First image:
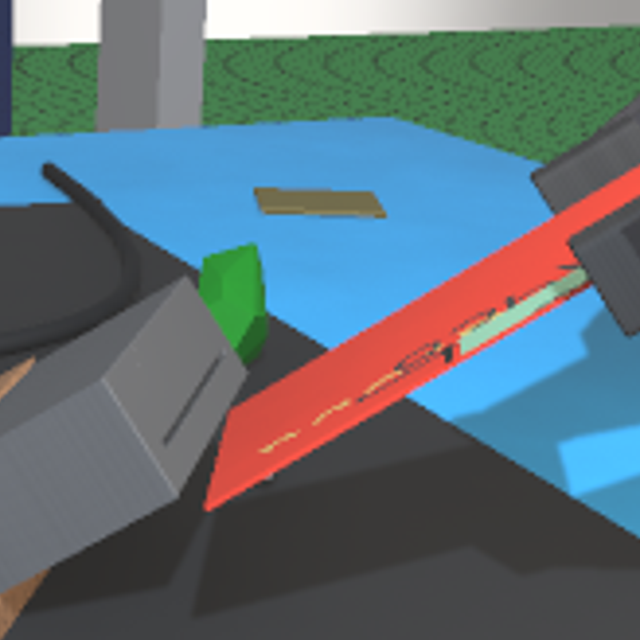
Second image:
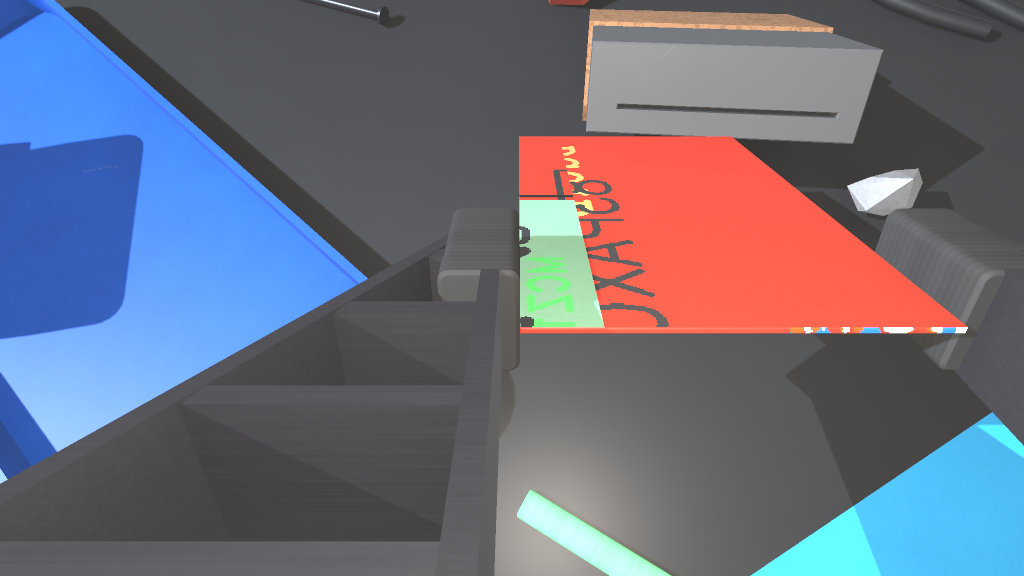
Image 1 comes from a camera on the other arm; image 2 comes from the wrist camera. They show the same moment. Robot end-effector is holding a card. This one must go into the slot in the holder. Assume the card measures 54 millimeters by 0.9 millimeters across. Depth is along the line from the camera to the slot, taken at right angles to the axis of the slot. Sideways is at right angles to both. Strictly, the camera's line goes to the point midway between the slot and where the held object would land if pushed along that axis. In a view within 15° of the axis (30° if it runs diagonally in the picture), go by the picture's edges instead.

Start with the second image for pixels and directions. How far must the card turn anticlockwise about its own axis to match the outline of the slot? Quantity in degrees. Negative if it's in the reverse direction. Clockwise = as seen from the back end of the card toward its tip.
-0.9
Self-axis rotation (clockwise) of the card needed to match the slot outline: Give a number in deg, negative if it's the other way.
+0.9
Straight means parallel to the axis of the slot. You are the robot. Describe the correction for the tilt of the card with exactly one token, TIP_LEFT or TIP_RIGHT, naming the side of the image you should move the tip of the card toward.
TIP_RIGHT
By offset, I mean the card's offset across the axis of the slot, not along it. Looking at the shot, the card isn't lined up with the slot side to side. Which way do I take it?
Right
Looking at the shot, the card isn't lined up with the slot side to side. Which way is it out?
Left
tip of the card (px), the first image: [218, 457]
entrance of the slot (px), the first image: [197, 394]
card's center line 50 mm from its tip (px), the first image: [487, 298]
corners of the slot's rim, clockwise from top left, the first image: [221, 350], [225, 355], [168, 445], [164, 439]
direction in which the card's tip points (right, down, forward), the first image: [-0.83, 0.53, 0.21]
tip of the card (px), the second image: [624, 137]
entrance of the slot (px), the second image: [725, 111]
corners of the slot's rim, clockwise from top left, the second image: [621, 104], [833, 113], [832, 118], [621, 109]
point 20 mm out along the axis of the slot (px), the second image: [743, 132]
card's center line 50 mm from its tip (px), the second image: [671, 214]
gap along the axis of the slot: 6 mm
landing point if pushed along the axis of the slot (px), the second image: [623, 131]
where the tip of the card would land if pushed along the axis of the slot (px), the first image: [189, 473]
